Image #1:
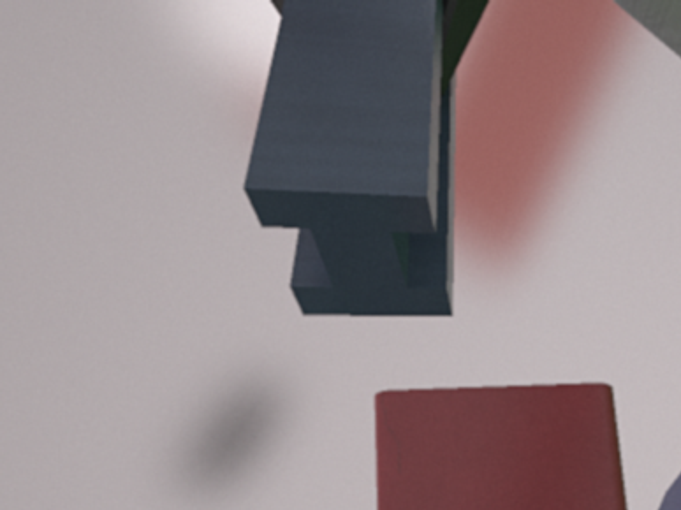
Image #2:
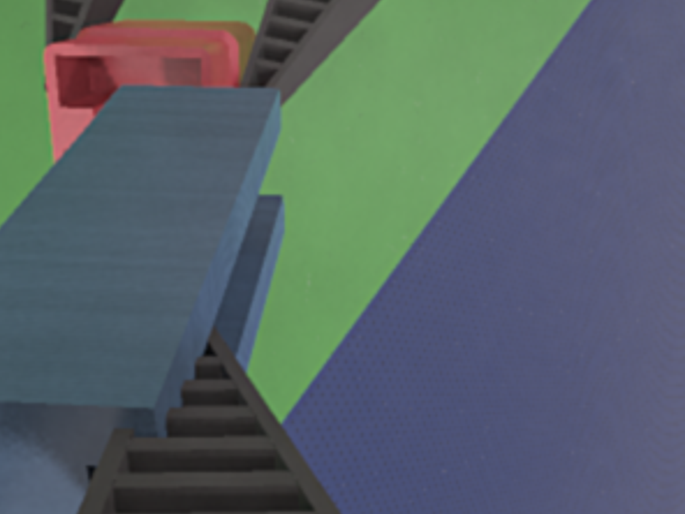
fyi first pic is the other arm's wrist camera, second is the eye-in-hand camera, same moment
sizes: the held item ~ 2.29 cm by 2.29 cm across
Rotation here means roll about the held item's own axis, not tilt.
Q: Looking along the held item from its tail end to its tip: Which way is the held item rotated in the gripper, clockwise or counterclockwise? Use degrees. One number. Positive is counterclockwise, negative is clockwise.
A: 0.8
